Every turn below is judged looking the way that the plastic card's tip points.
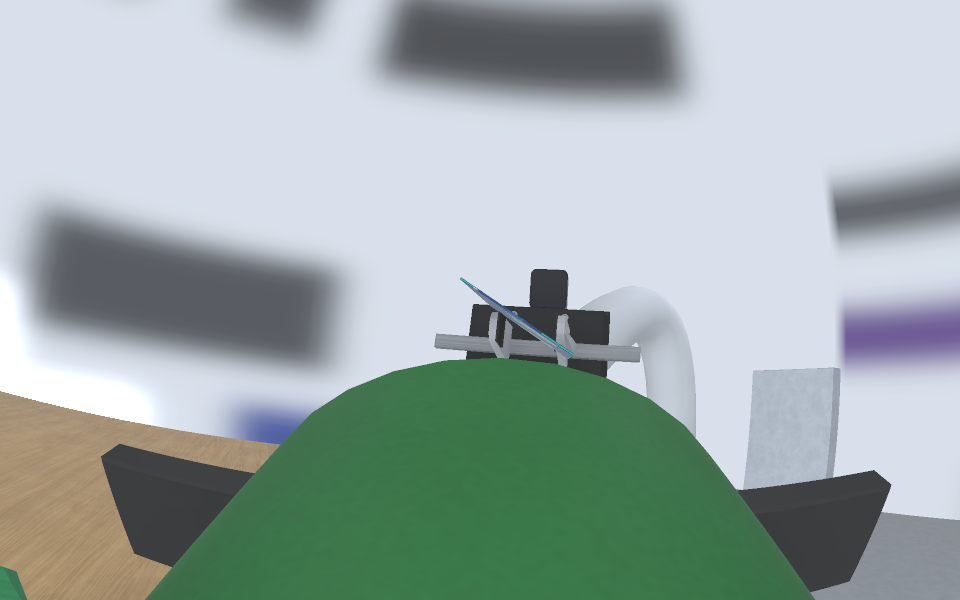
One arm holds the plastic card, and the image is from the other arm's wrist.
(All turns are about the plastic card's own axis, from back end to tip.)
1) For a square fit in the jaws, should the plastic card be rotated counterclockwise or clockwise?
Clockwise

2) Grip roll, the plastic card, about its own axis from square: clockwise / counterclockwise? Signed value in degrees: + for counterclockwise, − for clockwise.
30
